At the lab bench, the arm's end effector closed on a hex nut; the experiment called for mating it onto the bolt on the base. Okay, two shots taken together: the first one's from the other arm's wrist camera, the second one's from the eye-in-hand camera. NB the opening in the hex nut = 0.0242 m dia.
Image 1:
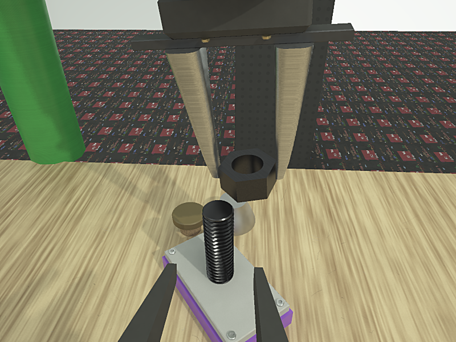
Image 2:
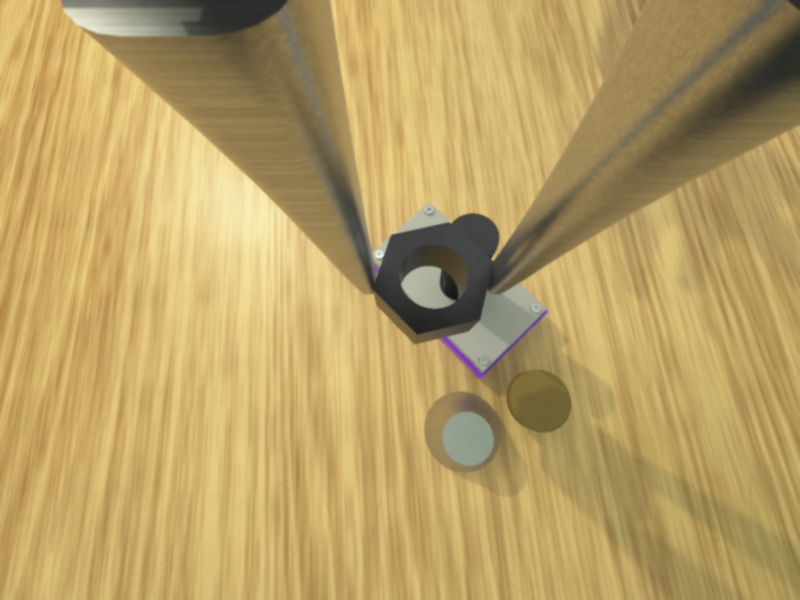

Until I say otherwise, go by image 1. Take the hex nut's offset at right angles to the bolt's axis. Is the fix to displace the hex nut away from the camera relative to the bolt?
No

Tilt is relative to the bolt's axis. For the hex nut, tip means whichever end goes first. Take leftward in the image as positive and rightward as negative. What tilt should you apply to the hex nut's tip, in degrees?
5°

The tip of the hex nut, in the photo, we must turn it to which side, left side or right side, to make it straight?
left

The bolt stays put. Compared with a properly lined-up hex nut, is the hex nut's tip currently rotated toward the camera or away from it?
The tip is rotated 3° away from the camera.

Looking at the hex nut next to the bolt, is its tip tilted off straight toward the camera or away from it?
Its tip is tilted off away from the camera.

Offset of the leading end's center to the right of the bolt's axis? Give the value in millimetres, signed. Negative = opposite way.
24

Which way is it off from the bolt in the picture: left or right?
Right
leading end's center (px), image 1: [248, 184]
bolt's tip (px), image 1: [217, 209]
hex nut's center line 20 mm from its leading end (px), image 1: [247, 164]
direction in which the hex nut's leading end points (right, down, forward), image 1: [0.09, 0.79, 0.61]
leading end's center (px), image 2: [429, 293]
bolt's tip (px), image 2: [473, 236]
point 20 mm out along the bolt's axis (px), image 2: [480, 213]
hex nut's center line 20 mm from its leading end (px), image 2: [433, 275]
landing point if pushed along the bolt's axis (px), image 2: [428, 296]
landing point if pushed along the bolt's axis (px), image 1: [248, 189]

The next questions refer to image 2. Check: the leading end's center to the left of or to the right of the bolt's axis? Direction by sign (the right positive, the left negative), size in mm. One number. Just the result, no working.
-13

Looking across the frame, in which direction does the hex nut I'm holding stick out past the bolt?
To the left.
